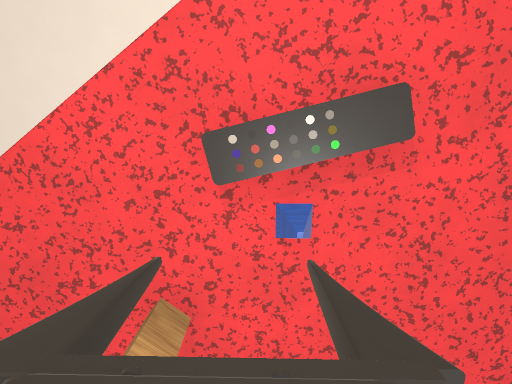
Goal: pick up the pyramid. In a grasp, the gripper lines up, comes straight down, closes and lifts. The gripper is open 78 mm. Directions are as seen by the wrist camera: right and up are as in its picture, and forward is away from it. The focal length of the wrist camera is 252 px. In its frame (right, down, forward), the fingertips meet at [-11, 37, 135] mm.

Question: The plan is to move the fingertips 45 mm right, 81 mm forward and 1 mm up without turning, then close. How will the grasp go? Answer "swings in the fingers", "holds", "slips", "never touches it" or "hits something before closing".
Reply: holds

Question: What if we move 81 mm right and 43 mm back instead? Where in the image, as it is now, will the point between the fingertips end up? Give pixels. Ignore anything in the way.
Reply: [444, 293]

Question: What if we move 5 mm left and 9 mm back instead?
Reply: [223, 266]

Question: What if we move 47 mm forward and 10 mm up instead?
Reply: [240, 230]

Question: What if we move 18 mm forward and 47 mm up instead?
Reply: [237, 175]

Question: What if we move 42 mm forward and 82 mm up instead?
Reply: [239, 128]

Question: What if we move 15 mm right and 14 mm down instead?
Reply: [262, 287]

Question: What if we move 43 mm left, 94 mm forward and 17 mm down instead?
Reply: [196, 252]

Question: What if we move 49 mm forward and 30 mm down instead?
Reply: [240, 284]
